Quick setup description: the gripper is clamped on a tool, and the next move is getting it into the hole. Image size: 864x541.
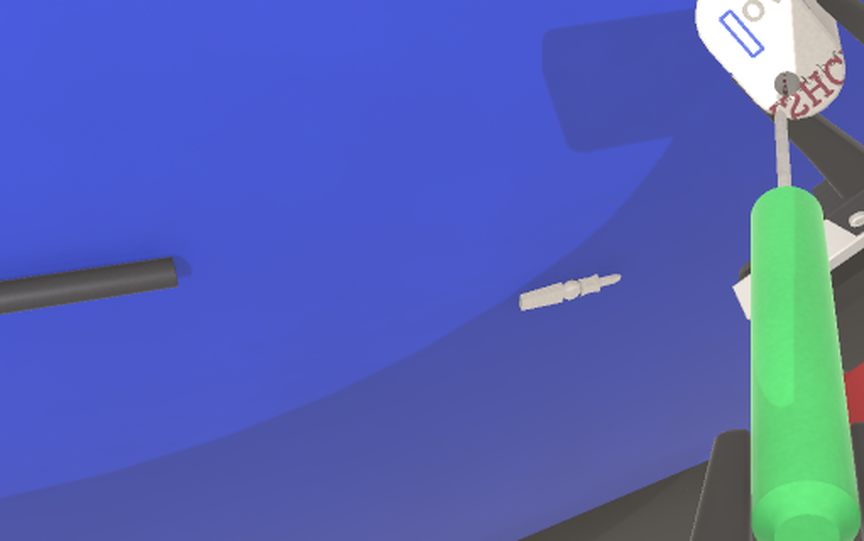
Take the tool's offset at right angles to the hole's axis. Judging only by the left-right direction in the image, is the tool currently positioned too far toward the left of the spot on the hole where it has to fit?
Yes
